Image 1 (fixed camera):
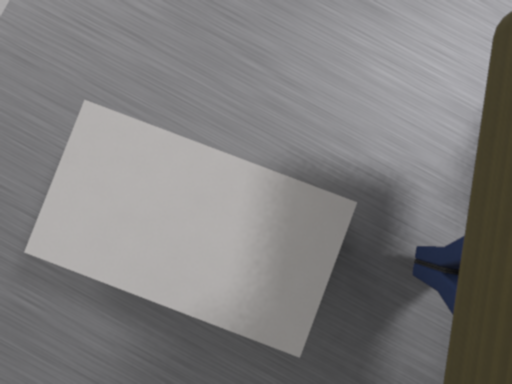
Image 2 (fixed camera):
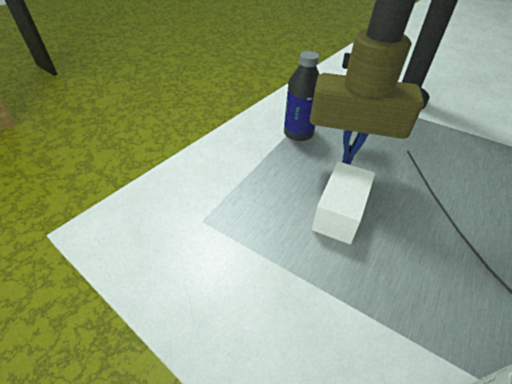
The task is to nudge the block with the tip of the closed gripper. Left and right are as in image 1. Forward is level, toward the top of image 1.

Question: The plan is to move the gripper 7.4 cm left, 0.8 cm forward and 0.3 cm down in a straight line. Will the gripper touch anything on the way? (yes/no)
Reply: yes
